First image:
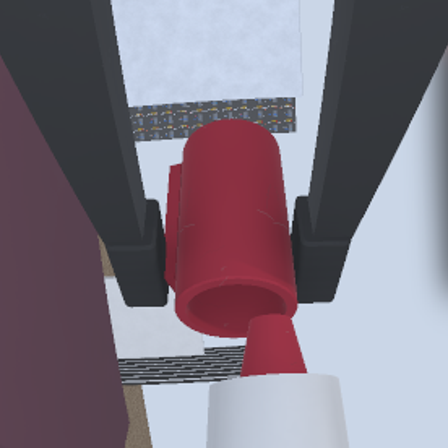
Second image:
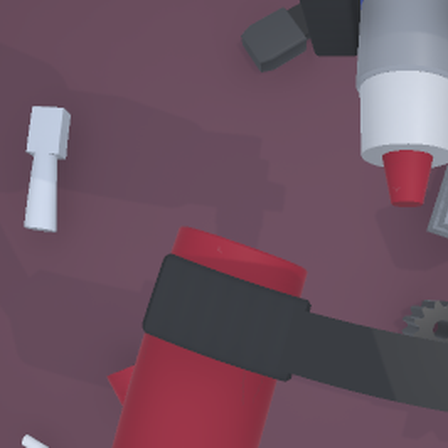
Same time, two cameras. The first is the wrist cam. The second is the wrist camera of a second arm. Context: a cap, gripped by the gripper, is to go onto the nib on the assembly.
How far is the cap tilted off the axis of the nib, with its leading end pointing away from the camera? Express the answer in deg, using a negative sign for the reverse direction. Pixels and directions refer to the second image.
1
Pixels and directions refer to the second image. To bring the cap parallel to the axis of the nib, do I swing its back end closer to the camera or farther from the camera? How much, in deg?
1 deg farther
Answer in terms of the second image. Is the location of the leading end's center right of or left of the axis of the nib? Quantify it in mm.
23.3 mm left
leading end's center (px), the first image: [236, 311]
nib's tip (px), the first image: [270, 320]
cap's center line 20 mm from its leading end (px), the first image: [233, 214]
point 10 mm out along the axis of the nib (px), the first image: [265, 238]
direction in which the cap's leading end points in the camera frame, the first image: [0.02, 0.81, -0.59]
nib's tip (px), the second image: [407, 204]
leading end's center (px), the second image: [243, 250]
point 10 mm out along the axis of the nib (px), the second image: [406, 271]
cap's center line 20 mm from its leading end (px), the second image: [204, 376]
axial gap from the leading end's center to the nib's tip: 8.3 mm
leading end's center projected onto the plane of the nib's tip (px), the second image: [248, 195]
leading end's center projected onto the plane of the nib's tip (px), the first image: [238, 362]
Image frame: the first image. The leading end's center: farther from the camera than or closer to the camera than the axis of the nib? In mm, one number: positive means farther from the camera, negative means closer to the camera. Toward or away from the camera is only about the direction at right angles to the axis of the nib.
23.0
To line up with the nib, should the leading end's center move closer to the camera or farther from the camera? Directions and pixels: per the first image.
closer
